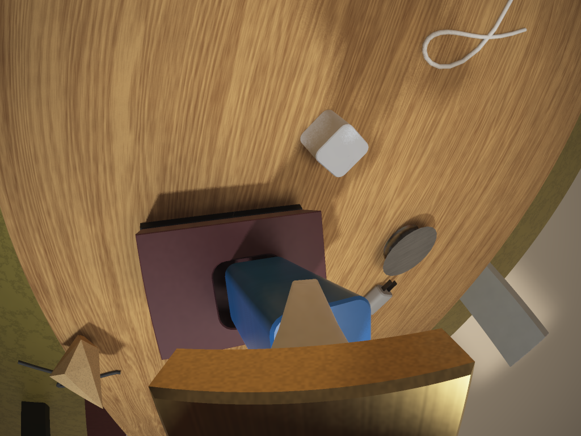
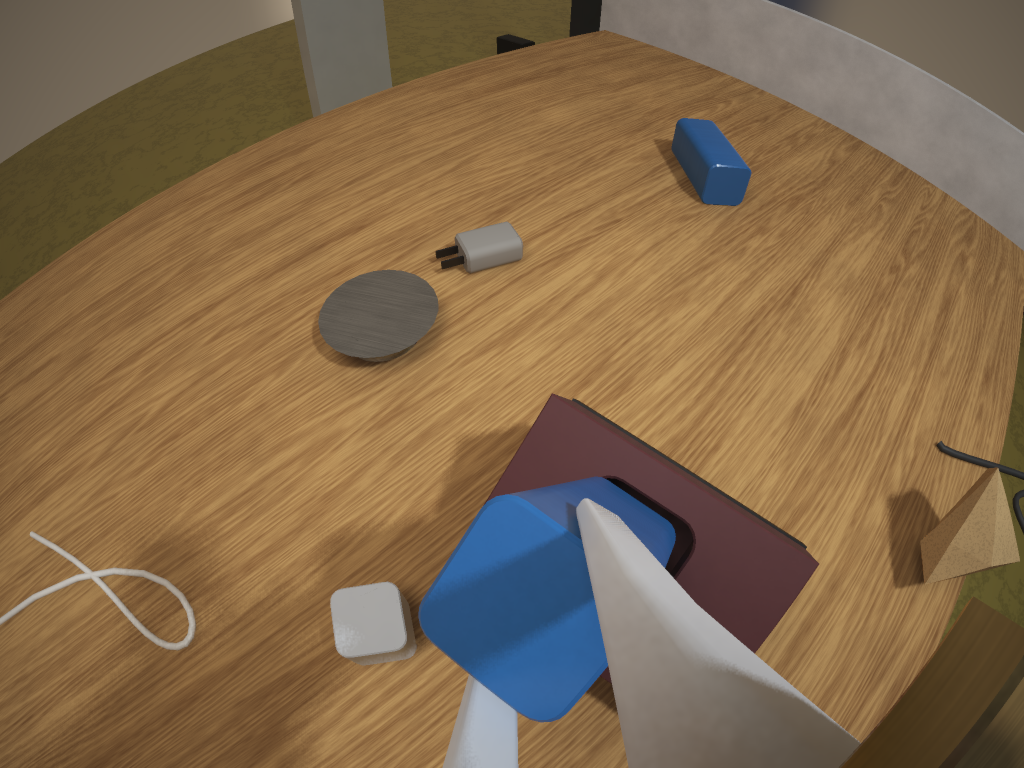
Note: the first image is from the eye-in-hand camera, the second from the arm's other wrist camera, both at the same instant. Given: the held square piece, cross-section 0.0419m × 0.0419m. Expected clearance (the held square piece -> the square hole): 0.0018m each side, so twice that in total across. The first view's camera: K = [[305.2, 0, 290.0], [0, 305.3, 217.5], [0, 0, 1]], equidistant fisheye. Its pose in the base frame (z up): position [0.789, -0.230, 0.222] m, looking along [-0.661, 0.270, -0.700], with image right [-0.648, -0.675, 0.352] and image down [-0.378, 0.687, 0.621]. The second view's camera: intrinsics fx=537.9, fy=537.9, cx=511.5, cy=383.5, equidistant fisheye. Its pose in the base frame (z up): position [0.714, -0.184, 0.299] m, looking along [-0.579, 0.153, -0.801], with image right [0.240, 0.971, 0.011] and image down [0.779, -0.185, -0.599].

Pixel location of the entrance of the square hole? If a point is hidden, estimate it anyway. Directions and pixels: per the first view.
[251, 292]
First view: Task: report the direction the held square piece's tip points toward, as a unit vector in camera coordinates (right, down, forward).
[-0.37, -0.05, 0.93]
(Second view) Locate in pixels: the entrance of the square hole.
[618, 551]
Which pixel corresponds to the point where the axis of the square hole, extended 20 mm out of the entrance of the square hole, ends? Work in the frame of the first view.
[259, 301]
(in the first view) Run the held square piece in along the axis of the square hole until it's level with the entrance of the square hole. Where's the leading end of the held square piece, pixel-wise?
[258, 290]
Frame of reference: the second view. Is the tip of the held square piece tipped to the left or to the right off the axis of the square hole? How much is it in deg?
0°
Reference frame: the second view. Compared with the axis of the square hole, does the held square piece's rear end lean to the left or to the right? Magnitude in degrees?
0°
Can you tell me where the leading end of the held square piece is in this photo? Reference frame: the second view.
[606, 545]
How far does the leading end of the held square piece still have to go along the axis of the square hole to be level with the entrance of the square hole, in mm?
1 mm
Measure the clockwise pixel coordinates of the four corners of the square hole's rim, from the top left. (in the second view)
[601, 468], [703, 534], [633, 631], [538, 565]
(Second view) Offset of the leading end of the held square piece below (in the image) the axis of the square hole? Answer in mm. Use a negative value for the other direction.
-3
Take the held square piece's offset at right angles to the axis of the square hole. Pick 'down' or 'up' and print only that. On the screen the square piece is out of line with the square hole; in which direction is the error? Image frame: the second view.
up
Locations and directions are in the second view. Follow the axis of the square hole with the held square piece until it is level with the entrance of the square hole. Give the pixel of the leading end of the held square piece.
[606, 544]
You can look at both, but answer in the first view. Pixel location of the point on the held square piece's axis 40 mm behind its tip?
[280, 311]
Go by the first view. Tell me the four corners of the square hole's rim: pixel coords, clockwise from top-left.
[211, 263], [280, 252], [287, 317], [222, 331]
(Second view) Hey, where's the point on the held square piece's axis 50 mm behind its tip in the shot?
[572, 574]
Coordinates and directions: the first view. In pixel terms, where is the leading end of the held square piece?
[259, 290]
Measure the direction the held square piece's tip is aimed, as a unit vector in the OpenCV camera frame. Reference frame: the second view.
[0.35, 0.12, 0.93]
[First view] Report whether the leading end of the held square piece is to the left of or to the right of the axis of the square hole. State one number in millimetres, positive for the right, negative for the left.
5
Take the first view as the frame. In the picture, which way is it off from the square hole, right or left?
right
